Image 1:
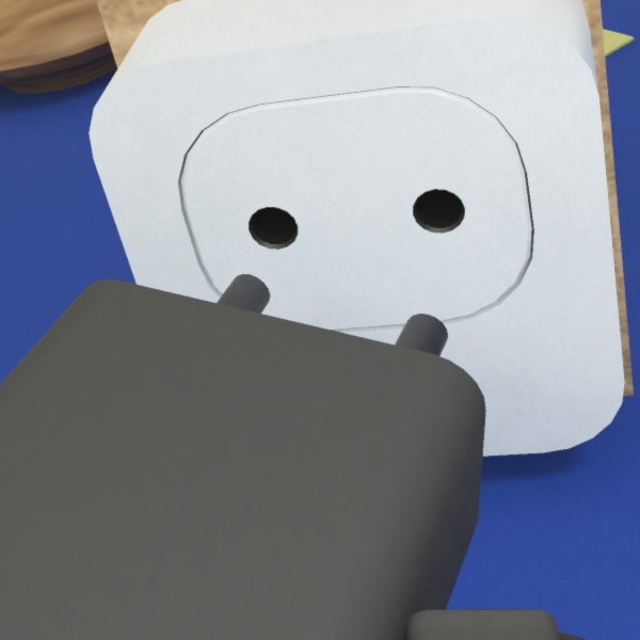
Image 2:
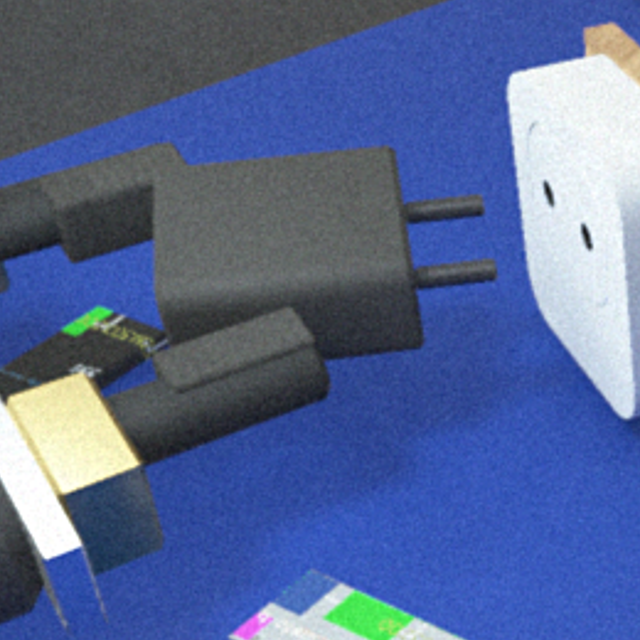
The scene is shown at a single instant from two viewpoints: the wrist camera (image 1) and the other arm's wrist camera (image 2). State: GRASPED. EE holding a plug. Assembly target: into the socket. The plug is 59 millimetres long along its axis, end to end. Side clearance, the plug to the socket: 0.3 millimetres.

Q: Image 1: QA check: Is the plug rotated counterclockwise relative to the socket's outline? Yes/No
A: No
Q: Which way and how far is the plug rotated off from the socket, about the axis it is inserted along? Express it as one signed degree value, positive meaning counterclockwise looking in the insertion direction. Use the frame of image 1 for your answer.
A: -11°
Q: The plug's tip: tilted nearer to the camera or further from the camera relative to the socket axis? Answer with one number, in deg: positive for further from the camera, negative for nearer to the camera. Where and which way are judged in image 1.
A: -4
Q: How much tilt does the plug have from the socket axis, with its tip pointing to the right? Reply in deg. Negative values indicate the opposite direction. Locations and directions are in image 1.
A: +14
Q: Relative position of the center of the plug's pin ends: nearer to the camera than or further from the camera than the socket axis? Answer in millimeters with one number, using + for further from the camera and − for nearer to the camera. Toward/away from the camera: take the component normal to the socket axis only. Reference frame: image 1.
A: +0.3
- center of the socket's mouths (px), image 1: x=354, y=219
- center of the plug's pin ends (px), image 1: x=338, y=307
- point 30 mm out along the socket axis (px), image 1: x=320, y=396
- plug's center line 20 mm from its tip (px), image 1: x=258, y=441
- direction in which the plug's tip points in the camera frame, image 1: [0.37, -0.54, 0.75]
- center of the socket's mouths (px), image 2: x=567, y=215
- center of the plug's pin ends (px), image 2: x=490, y=236
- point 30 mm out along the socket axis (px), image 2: x=419, y=253
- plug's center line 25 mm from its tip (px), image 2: x=356, y=251
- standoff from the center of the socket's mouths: 16.0 mm
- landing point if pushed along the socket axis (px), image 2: x=567, y=216
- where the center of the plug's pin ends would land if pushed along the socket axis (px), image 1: x=355, y=222
